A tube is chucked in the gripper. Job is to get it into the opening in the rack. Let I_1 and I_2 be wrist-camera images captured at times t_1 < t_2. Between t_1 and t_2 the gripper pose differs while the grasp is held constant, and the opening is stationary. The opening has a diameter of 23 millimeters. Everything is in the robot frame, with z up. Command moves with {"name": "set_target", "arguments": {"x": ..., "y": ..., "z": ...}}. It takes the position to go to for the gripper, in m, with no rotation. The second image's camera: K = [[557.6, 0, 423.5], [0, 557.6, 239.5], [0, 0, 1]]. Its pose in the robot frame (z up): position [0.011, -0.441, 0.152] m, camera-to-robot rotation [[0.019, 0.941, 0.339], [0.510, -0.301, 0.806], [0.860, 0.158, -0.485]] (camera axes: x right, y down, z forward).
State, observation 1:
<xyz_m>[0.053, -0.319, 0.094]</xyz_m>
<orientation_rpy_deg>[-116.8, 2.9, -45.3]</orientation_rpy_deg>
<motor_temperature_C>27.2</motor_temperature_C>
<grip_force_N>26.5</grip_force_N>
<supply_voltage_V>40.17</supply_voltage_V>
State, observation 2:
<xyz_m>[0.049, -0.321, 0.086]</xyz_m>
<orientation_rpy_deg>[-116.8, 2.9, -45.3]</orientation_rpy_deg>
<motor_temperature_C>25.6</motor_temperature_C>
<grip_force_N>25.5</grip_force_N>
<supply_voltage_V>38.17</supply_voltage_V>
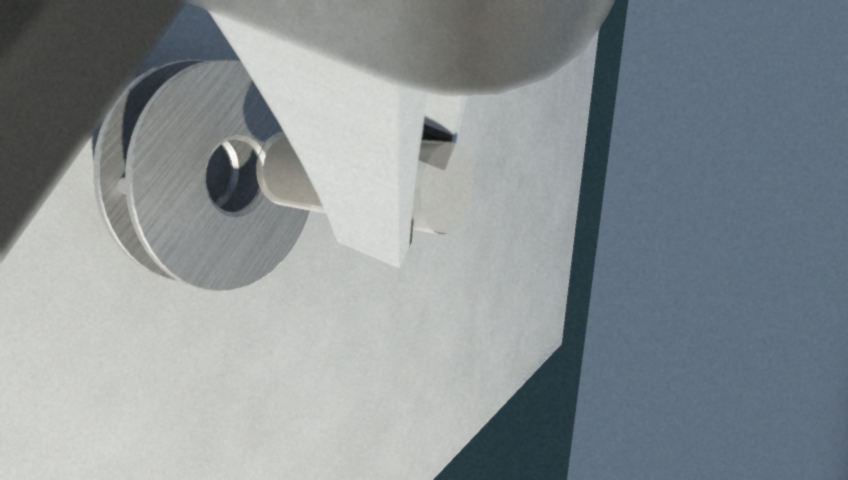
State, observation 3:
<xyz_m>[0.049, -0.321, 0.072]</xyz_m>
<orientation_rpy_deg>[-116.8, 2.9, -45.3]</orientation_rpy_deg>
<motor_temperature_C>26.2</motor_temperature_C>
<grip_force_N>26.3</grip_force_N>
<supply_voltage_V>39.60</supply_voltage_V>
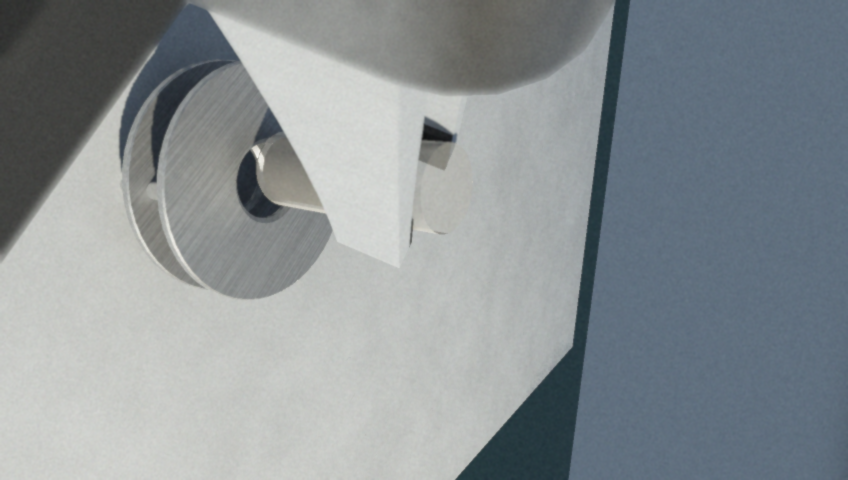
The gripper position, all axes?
[0.049, -0.321, 0.072]
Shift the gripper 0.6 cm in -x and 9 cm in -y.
{"name": "set_target", "arguments": {"x": 0.043, "y": -0.411, "z": 0.072}}
